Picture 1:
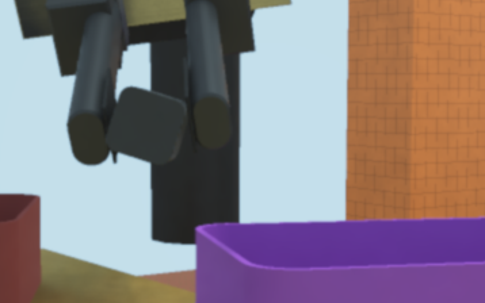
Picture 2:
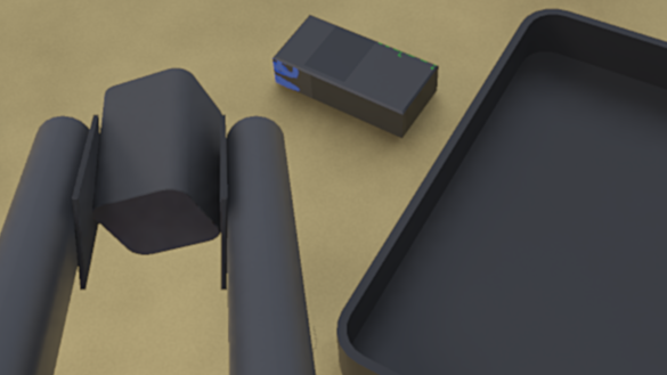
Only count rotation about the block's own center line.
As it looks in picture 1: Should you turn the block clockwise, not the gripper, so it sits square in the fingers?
no

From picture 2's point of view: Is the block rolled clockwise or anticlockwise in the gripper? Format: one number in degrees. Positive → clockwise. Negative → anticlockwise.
-26
